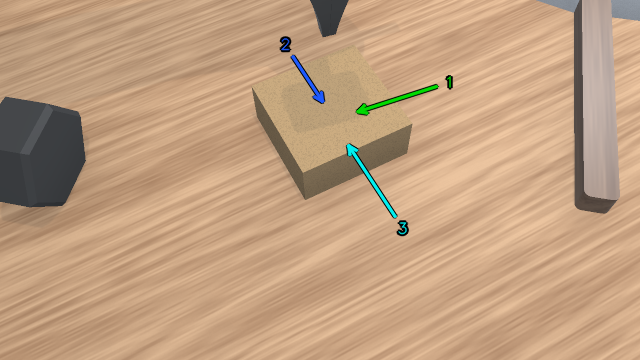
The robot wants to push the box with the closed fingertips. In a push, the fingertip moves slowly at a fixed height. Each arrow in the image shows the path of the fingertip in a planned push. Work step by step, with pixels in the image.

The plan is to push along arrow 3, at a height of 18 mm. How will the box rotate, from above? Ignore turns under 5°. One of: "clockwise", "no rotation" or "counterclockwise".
Center of mass: [330, 120]
Path: [395, 216] to [348, 145]
The line of the push goes through the center of mass.
That leaves almost no lever to turn it.
Answer: no rotation
